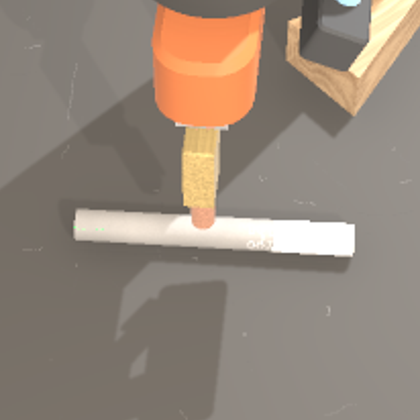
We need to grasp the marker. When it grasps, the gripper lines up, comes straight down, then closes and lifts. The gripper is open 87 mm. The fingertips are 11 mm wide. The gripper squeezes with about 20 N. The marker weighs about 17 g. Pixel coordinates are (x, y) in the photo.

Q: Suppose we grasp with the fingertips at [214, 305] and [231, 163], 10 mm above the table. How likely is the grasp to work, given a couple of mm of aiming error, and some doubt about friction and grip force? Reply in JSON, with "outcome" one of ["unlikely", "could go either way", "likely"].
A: {"outcome": "could go either way"}
